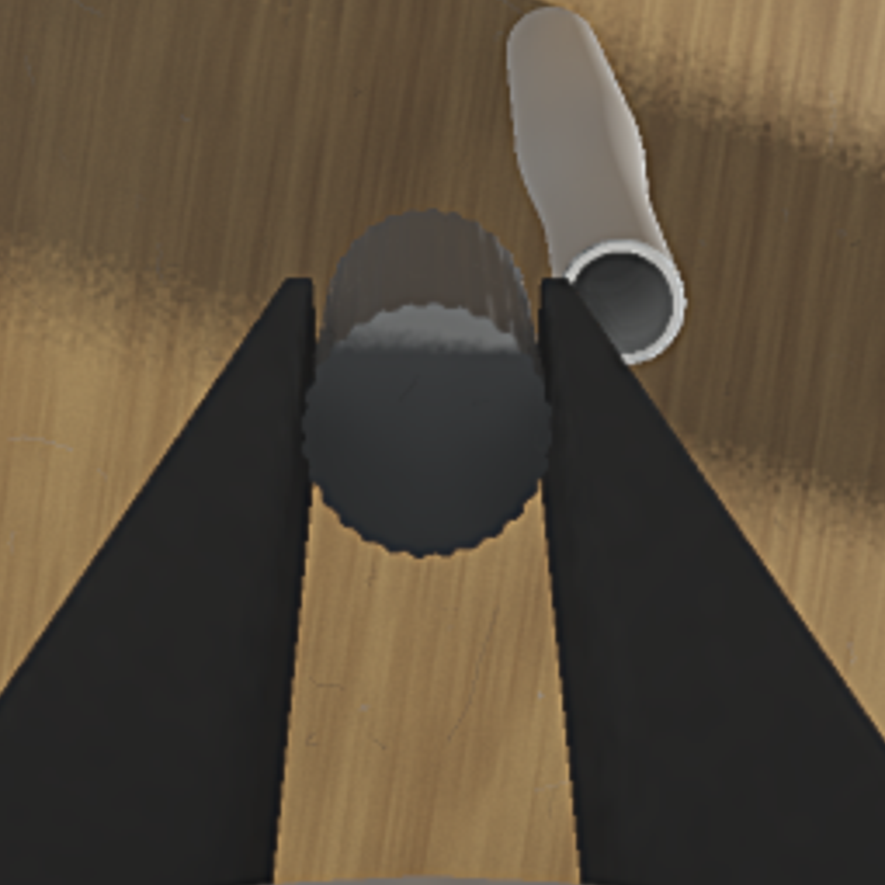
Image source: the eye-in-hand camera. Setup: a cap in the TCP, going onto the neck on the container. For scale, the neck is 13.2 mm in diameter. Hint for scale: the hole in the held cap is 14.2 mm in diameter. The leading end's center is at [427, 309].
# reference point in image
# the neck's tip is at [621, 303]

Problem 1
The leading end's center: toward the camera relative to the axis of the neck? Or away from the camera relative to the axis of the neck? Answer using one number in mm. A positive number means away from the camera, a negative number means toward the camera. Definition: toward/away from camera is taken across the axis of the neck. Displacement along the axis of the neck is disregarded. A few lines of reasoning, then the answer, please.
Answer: Leading end at [427, 309], neck at [621, 303]
Gap along the axis ≈ 6.6 mm
Pushed straight on, it lands at [429, 281]
Its miss has a component of 35.8 px toward the camera
Scale that way ≈ 9.6 px/mm
Offset = 35.8 / 9.6 = 3.7 mm
Answer: -3.7

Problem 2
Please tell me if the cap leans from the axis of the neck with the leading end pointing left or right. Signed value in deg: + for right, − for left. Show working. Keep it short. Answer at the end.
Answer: Leading end at [427, 309]
20 mm back along its center line: [427, 410]
If it were straight, that would be at [416, 419]
The difference has a component of 11.3 px right
At about 12.24 px/mm, that's 11.3 / 12.24 = 0.9 mm
Its back end leans asin(0.9 / 20) = 3° that way, so its leading end points left
Answer: -3
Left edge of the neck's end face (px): [557, 307]
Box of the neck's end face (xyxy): [557, 240, 685, 365]
